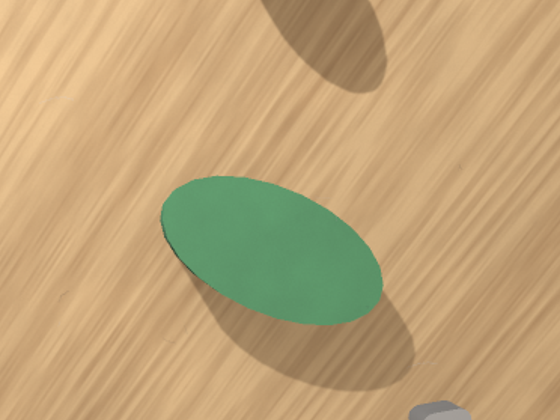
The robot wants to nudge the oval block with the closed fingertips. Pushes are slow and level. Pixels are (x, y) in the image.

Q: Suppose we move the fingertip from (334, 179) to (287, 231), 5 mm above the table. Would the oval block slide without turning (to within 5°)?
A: Yes
